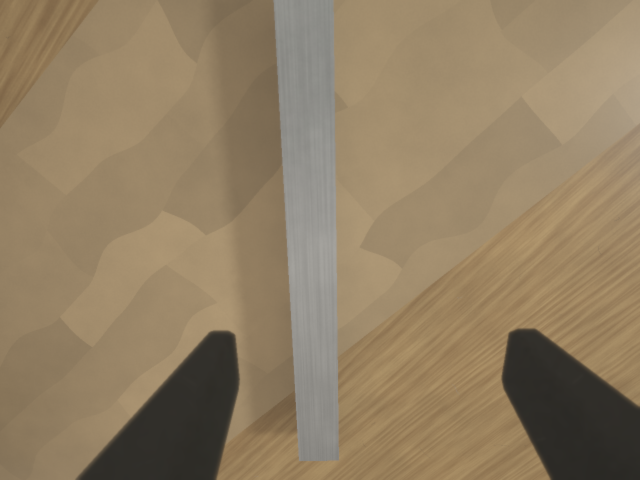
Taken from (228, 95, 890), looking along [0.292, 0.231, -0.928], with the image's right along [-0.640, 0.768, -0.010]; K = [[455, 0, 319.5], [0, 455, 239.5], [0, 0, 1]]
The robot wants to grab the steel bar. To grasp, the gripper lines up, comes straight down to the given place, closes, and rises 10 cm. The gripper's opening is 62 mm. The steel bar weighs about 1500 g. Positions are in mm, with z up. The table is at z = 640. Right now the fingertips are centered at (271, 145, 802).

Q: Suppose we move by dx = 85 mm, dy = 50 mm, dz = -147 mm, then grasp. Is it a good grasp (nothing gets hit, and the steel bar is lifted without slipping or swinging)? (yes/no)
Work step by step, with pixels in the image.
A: Open fingertips: (265, 342) and (366, 342)
Their height above the table: 15 mm
Way in: clear.
The fingers overlap it by 13 mm from their tips.
Width at the pads: 25 mm
Once gripped, the pads press on it head-on.
Weight: about 1500 g
Center of mass: (313, 265), 52 mm horizontally from the middle of where it's gripped
That's more twist than the pads can resist.
Answer: no

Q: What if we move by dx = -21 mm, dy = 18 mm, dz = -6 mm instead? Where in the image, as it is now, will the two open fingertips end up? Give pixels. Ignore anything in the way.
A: (352, 325) and (611, 323)

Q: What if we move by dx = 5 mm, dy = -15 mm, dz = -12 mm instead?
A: (186, 307) and (432, 305)
